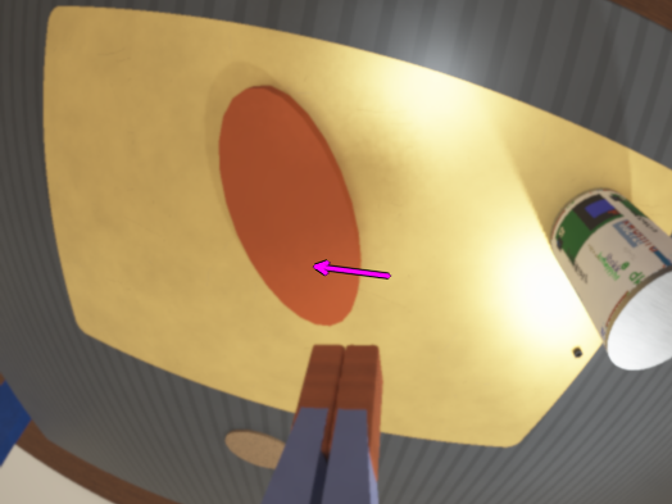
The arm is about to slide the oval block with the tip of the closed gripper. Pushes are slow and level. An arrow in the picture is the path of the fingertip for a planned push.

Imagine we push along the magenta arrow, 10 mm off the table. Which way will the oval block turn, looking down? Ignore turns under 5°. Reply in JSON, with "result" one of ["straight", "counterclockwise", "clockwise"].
{"result": "clockwise"}
